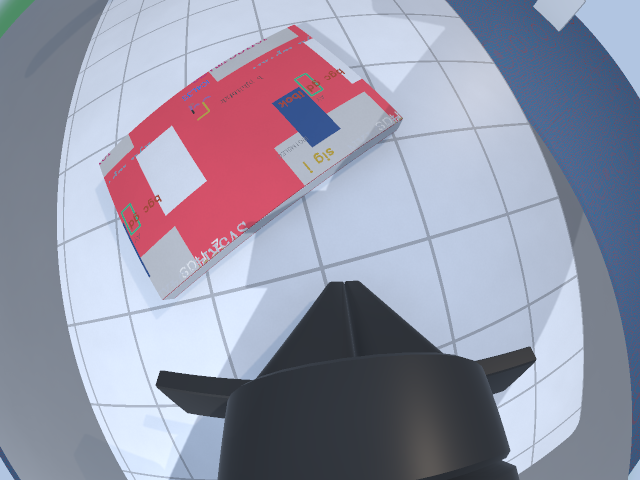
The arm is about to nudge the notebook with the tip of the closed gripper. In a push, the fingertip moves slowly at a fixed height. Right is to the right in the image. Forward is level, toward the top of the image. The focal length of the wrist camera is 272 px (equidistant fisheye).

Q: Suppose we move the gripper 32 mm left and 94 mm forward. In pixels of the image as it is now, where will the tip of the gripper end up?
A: [275, 89]

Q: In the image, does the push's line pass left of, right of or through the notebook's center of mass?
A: Right of it

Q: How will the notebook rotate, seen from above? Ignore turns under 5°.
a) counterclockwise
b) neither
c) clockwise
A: a
